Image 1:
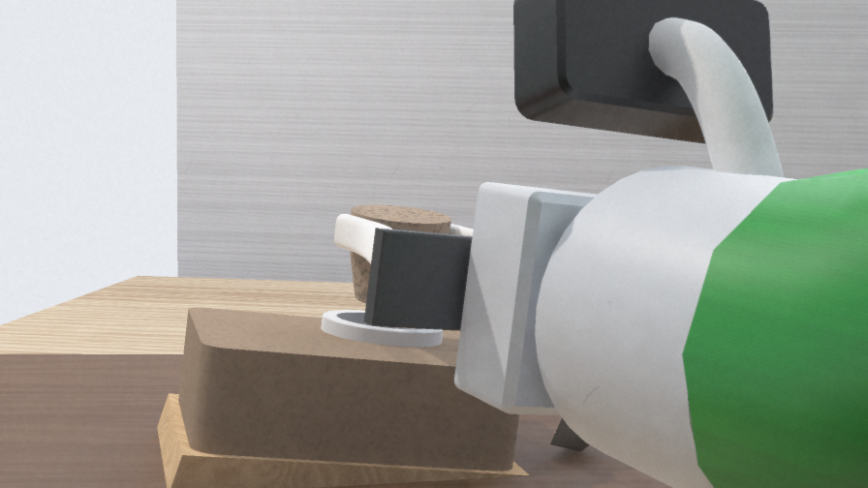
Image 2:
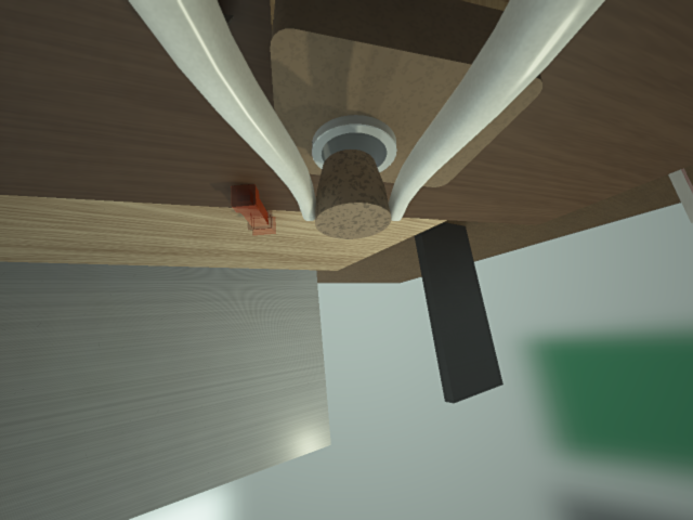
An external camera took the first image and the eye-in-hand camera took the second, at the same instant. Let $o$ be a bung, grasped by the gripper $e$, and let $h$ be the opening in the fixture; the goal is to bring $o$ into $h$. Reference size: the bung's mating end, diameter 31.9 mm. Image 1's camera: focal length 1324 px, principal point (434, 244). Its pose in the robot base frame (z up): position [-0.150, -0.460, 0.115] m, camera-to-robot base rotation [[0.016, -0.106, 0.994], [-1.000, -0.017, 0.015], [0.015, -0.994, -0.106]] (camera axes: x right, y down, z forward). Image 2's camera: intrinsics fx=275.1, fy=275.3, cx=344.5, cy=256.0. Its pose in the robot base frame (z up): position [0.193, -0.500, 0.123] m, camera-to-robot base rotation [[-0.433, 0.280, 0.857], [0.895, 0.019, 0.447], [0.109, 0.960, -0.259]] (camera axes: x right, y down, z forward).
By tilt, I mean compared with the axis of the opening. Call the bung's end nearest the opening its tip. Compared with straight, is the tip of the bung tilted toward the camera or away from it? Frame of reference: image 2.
The tip is tilted 5° away from the camera.

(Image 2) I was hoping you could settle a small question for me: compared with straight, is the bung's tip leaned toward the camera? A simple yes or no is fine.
No

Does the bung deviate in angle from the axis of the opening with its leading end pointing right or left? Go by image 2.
left

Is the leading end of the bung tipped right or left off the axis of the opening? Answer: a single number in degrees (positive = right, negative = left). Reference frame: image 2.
-3

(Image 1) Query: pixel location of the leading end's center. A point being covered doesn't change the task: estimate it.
(392, 300)

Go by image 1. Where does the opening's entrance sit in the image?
(383, 320)

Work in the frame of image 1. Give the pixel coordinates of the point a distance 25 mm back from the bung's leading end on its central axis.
(400, 227)

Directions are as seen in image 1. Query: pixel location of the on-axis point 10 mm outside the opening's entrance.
(386, 291)

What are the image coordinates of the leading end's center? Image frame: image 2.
(349, 168)

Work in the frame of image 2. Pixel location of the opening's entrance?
(354, 155)

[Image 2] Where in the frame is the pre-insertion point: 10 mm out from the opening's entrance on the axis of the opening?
(354, 173)

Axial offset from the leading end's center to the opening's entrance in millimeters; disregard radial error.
7 mm

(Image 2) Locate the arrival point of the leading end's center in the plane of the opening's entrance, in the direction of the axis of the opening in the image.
(349, 155)

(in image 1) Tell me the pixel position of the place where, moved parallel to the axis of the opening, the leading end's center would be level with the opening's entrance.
(390, 321)

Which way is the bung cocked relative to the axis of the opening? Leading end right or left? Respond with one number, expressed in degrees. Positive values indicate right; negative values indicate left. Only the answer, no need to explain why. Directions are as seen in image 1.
+1

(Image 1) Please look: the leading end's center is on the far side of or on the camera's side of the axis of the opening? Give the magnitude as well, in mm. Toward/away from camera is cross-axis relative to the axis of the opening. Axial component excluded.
far side, 1 mm
